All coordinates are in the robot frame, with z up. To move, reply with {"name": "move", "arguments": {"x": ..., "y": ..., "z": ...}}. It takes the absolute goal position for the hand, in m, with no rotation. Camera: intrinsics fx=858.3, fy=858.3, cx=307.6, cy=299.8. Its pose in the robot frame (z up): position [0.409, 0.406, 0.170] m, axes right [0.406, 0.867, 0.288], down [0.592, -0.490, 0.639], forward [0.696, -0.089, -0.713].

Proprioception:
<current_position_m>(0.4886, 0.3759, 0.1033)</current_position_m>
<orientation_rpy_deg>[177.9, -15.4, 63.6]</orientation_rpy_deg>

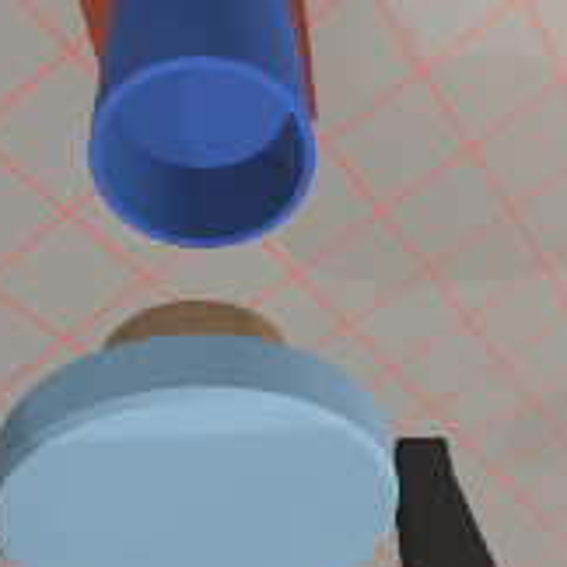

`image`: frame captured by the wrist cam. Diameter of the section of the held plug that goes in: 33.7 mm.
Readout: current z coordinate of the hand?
0.1033

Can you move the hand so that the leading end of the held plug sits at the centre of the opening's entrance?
{"name": "move", "arguments": {"x": 0.4875, "y": 0.3874, "z": 0.0621}}

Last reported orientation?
[177.9, -15.4, 63.6]
